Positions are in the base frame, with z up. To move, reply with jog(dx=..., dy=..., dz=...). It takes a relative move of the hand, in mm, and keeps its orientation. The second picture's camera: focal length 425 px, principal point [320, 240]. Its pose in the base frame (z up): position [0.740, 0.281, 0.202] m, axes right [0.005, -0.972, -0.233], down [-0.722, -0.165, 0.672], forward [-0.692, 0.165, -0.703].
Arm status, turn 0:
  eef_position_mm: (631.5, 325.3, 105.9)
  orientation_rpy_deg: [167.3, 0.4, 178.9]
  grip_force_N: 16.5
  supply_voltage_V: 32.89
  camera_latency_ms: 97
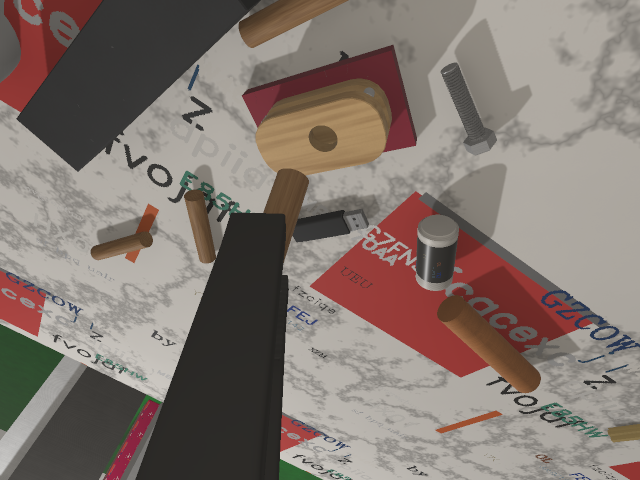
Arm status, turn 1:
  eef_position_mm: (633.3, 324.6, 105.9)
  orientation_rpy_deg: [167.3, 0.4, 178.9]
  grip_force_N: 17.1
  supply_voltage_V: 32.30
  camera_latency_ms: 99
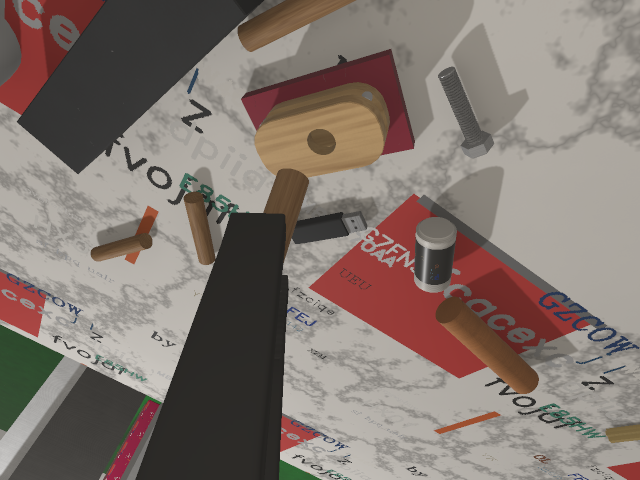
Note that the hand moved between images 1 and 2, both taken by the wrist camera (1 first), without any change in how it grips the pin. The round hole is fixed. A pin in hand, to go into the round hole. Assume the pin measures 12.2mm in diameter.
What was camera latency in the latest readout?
99 ms
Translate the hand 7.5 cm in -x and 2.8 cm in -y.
jog(dx=-75.0, dy=-28.0, dz=0.0)
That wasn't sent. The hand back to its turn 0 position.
jog(dx=-1.8, dy=0.7, dz=0.0)
